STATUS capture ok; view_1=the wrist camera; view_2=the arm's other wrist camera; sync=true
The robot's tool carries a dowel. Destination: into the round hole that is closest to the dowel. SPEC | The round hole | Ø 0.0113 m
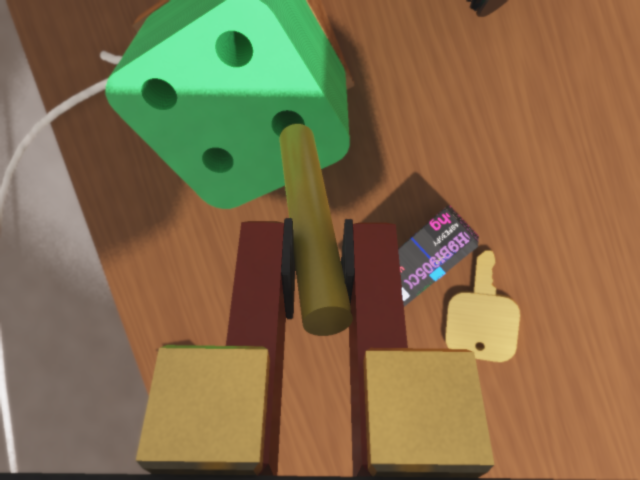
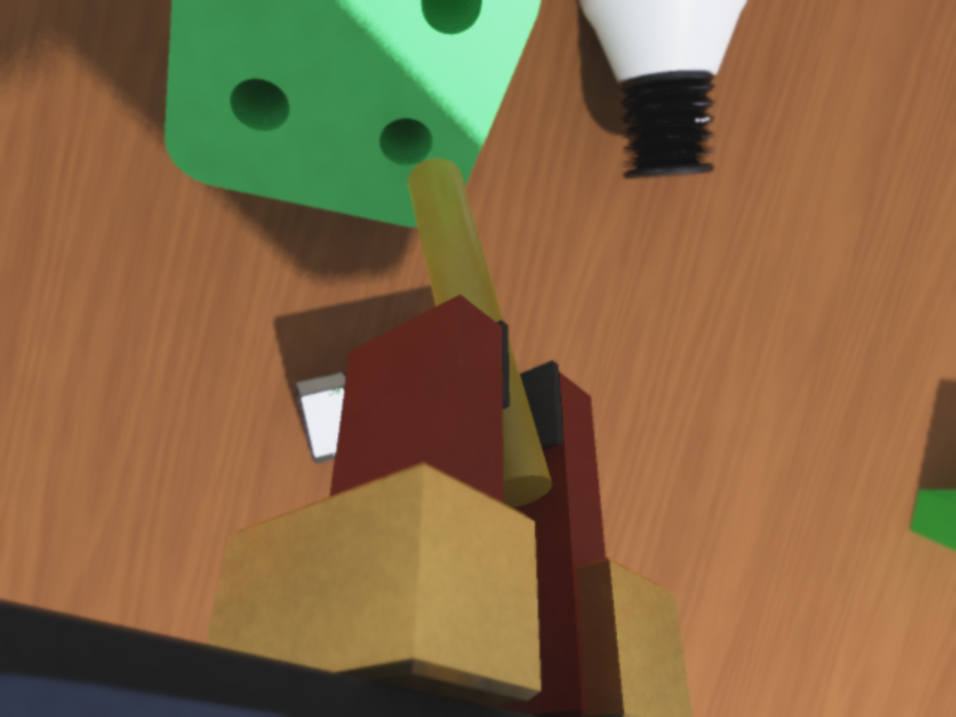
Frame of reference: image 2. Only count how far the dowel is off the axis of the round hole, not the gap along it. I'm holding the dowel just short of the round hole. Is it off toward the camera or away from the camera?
It's off away from the camera.

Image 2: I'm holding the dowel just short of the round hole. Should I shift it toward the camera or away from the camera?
I should shift it toward the camera.

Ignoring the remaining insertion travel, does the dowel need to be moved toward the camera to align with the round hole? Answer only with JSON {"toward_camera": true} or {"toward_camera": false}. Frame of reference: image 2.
{"toward_camera": true}

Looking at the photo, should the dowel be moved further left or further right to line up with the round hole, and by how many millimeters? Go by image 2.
Further left, 4.9 mm

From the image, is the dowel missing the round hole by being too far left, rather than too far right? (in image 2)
No

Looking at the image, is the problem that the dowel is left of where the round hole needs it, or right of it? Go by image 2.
It's right of it.

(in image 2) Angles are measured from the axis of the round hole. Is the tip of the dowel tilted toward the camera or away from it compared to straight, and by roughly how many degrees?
Toward the camera, 6°

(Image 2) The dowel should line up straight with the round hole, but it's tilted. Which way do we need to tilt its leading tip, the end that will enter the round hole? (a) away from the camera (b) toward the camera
a

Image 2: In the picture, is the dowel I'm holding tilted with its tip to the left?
Yes

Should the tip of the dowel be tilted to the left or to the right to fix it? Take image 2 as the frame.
The tip should be tilted to the right.

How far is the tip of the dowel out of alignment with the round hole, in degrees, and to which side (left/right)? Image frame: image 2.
5 degrees, left
